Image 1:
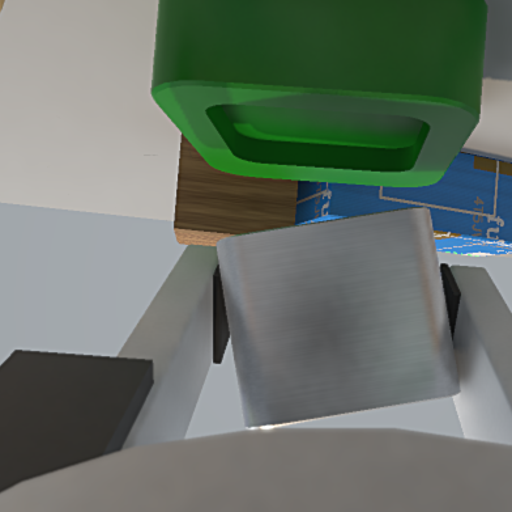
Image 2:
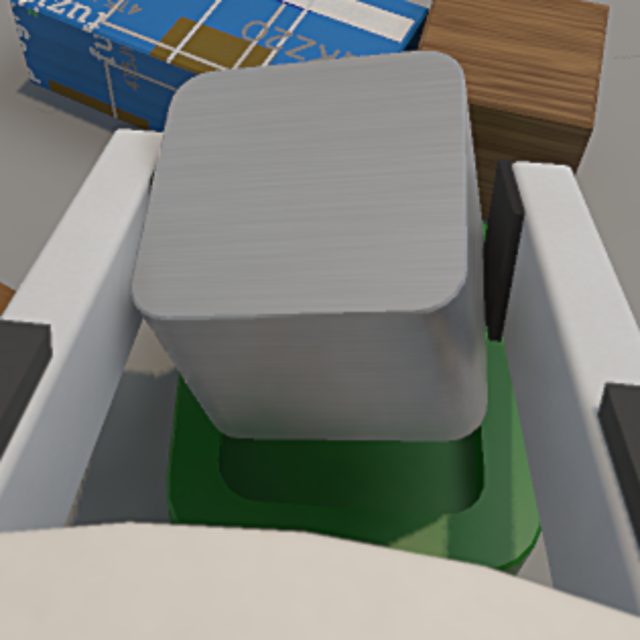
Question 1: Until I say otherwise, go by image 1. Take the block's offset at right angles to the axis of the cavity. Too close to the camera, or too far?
Too far.

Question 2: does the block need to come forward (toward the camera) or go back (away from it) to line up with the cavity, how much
forward, 1.6 mm

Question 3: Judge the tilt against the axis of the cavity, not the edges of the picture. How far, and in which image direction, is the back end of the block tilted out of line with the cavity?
14° to the right

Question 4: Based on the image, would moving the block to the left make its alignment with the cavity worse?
No

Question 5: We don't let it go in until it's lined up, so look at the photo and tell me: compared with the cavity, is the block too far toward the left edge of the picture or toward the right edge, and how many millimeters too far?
Toward the right edge, 1.8 mm

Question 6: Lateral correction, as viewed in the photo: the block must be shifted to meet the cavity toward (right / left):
Left
